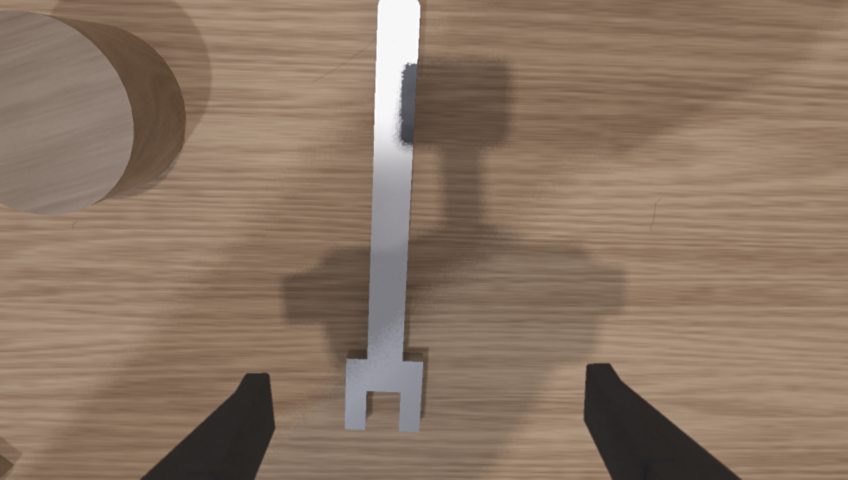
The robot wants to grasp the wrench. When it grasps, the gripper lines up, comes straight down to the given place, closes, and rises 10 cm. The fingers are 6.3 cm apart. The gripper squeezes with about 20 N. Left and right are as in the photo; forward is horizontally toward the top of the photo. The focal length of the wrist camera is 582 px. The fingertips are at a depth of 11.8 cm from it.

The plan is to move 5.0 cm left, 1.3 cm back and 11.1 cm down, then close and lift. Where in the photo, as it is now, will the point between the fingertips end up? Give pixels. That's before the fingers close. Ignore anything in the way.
(297, 276)

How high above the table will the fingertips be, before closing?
0.5 cm

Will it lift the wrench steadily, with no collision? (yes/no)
no

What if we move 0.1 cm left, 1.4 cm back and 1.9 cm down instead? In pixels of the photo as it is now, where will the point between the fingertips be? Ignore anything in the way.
(421, 407)

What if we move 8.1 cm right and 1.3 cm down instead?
(789, 364)
